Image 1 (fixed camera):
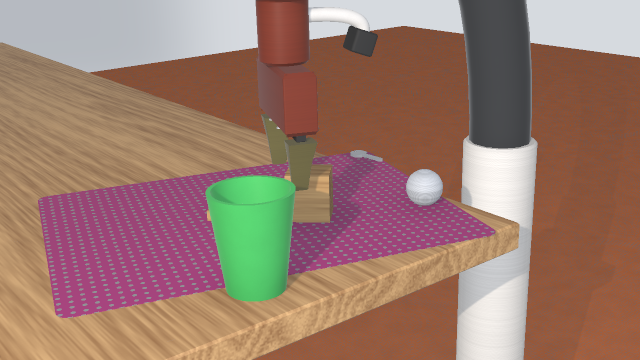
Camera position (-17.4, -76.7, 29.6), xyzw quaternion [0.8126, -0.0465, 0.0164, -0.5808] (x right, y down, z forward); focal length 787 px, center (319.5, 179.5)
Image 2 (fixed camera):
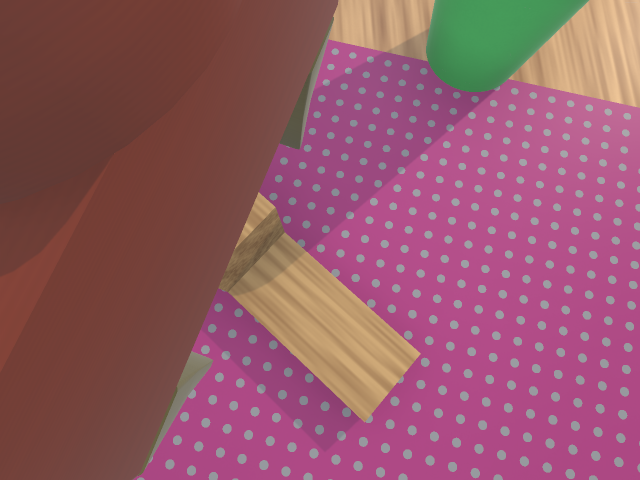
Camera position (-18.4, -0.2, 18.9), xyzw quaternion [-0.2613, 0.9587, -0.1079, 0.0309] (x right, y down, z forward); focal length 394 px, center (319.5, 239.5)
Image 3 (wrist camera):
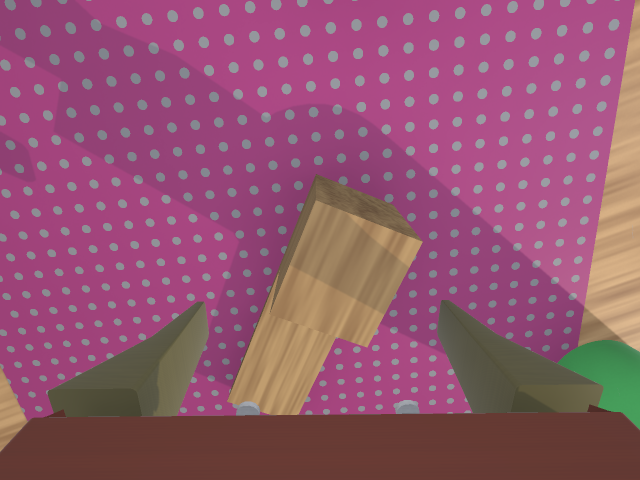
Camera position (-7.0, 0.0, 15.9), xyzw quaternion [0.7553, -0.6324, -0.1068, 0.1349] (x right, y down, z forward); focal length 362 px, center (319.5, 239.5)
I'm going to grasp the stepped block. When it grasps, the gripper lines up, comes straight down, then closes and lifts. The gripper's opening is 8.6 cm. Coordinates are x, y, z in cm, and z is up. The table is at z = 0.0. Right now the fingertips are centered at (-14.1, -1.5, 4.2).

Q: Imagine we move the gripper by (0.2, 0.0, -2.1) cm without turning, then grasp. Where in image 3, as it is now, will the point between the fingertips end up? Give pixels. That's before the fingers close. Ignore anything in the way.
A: (323, 286)

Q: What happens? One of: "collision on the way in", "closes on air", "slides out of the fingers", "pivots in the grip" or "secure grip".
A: secure grip
